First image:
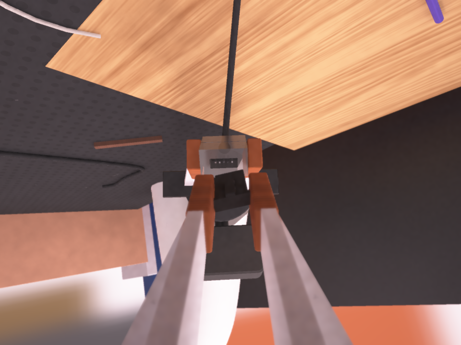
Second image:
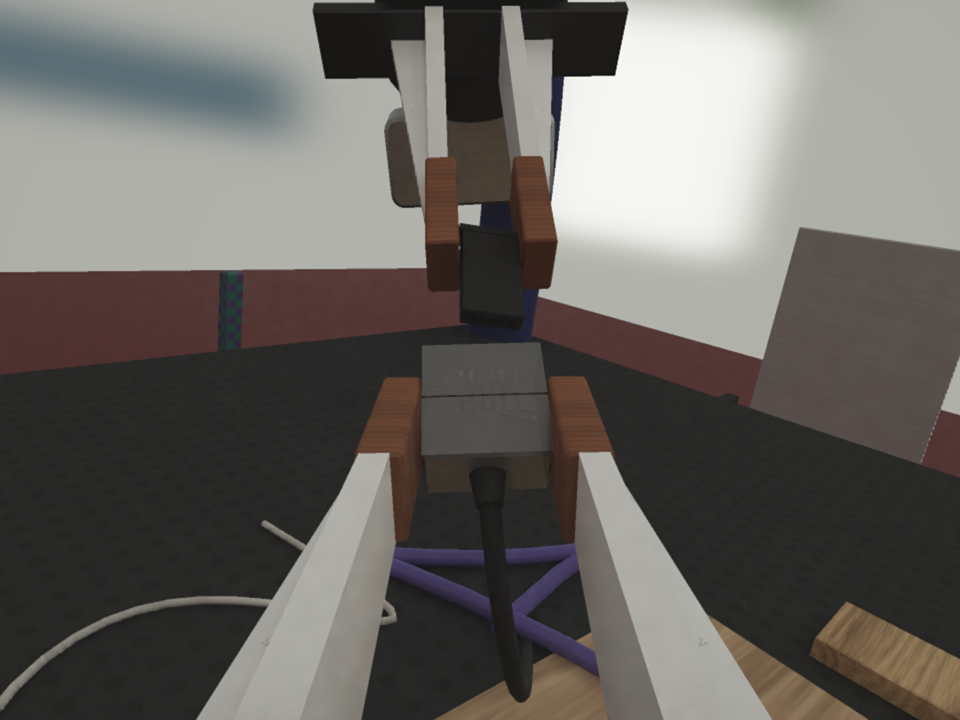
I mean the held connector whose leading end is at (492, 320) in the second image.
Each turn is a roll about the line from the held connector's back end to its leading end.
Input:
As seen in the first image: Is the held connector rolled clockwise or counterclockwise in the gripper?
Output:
Counterclockwise
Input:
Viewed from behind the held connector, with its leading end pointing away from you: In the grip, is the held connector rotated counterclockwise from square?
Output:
Yes
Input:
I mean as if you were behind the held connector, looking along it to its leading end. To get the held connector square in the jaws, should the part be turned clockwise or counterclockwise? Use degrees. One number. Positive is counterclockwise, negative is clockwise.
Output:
-11
